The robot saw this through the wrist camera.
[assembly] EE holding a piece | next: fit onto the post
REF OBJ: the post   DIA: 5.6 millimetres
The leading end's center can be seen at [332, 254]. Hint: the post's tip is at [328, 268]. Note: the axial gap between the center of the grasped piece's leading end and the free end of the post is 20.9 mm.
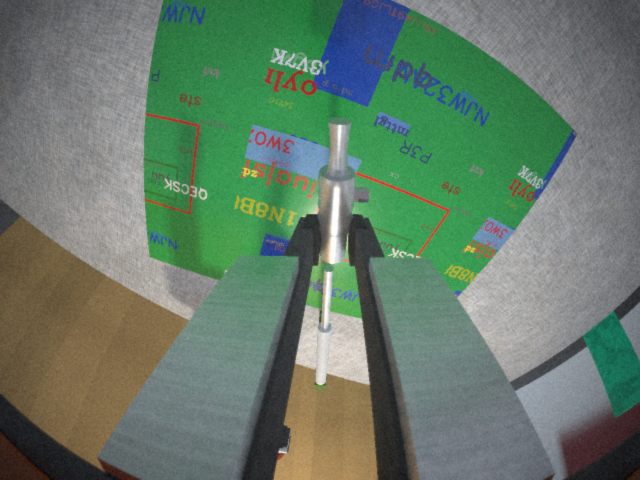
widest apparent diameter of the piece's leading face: 25 px
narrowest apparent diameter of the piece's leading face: 18 px
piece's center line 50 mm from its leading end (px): [337, 165]
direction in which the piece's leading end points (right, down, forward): [0.01, 0.71, 0.70]
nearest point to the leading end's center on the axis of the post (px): [330, 240]
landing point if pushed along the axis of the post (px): [330, 282]
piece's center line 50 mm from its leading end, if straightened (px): [338, 159]

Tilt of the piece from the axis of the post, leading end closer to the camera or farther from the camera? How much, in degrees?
farther, 6°

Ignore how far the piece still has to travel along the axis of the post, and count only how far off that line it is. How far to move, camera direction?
11.1 mm away from the camera.

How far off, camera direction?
11.1 mm too close to the camera.

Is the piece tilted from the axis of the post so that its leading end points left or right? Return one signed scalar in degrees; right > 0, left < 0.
0

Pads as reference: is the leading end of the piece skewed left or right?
left

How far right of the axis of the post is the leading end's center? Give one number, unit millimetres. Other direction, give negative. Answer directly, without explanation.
1.5

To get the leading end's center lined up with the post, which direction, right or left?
left
